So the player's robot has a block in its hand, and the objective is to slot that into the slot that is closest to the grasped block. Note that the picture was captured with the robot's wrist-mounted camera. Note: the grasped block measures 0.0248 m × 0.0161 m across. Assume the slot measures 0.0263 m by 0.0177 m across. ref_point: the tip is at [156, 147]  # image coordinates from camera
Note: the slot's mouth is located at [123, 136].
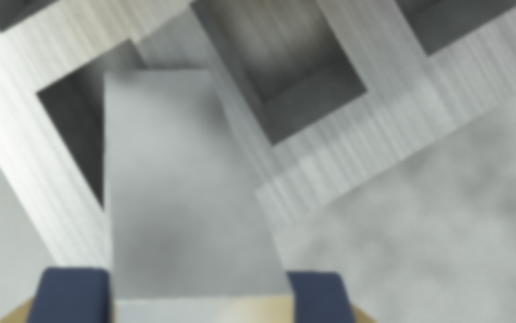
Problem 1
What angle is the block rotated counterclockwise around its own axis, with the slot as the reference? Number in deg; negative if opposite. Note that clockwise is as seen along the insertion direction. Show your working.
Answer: Across its tip, its midline runs from [104, 148] to [207, 146]
Matched to the slot, that would run from [111, 174] to [200, 120]
So it's rolled about 31° clockwise
=> -31
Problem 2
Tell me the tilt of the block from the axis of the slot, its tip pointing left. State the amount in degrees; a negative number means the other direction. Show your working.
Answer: Tip at [156, 147]
30 mm back along its center line: [171, 243]
If it were straight, that would be at [145, 229]
The difference has a component of 28.0 px right
At about 7.97 px/mm, that's 28.0 / 7.97 = 3.5 mm
Its tail end leans asin(3.5 / 30) = 7° that way, so its tip points left
=> 7
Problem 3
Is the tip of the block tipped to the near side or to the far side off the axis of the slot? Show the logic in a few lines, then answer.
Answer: Tip at [156, 147]
30 mm back along its center line: [171, 243]
If it were straight, that would be at [145, 229]
The difference has a component of 9.3 px to the far side
At about 7.95 px/mm, that's 9.3 / 7.95 = 1.2 mm
Its tail end leans asin(1.2 / 30) = 2° that way, so its tip points to the near side
=> near side
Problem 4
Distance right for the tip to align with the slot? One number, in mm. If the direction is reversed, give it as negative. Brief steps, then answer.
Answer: Tip at [156, 147], slot at [123, 136]
Gap along the axis ≈ 1.7 mm
Pushed straight in, it lands at [156, 143]
Its miss has a component of 33.5 px right
Scale that way ≈ 6.3 px/mm
Offset = 33.5 / 6.3 = 5.3 mm
=> -5.3
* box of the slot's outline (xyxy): [34, 37, 213, 236]
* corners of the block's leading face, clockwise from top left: [105, 70], [208, 69], [206, 222], [103, 226]
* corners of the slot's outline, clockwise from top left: [34, 92], [130, 37], [213, 181], [117, 236]
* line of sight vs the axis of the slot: 19 degrees
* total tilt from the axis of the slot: 7 degrees
